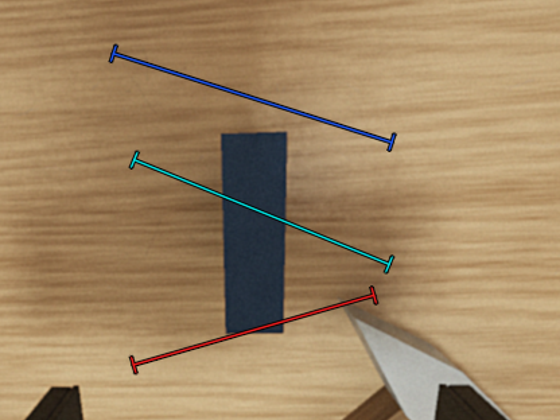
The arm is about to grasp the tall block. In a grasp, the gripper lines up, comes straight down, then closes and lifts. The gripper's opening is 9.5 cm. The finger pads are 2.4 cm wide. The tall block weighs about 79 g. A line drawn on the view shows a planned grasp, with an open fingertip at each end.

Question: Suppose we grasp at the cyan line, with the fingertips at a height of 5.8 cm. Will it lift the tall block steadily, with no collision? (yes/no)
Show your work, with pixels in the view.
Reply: Open fingertips: (134, 159) and (389, 264)
Way in: clear.
The fingers overlap it by 2.5 cm from their tips.
Width at the pads: 2.9 cm
Once gripped, the pads press on it head-on.
Weight: about 79 g
Center of mass: (248, 221), 0.7 cm horizontally from the middle of where it's gripped
The pads can hold that.
Answer: yes
